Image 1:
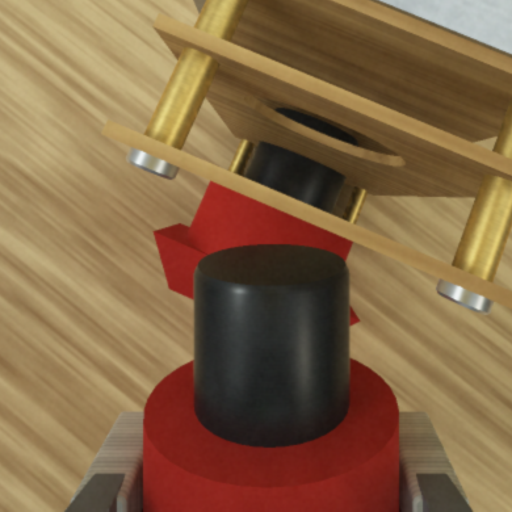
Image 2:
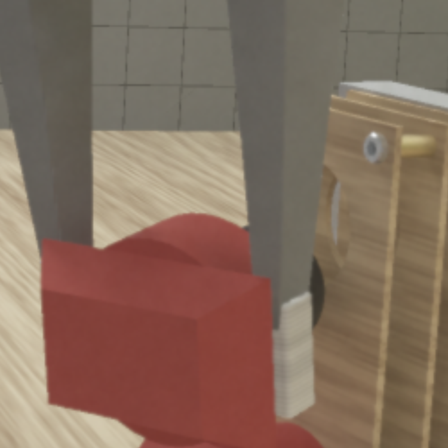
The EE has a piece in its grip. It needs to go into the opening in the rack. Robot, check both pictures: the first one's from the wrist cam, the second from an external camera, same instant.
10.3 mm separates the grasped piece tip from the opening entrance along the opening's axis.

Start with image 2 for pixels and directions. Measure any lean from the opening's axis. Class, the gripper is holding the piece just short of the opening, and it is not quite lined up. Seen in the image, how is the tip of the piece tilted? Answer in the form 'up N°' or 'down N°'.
up 14°
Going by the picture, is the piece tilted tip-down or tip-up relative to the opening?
tip-up
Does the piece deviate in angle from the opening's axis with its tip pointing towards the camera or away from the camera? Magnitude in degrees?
away, 20°
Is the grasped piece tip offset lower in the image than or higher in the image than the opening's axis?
lower
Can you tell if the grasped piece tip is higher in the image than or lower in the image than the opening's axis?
lower
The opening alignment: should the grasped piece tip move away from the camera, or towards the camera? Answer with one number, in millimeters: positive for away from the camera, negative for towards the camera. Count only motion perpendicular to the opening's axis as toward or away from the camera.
-2.2
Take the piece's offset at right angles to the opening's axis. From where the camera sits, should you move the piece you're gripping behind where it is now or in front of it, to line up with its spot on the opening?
In front
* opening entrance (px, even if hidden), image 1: x=291, y=210
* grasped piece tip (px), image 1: x=272, y=261
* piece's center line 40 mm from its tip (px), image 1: x=272, y=478
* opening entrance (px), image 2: x=312, y=223
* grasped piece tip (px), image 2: x=273, y=281
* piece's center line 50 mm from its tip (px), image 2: x=142, y=351
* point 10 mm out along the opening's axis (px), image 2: x=276, y=226
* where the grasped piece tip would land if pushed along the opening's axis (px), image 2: x=311, y=278
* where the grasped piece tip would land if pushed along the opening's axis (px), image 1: x=293, y=209
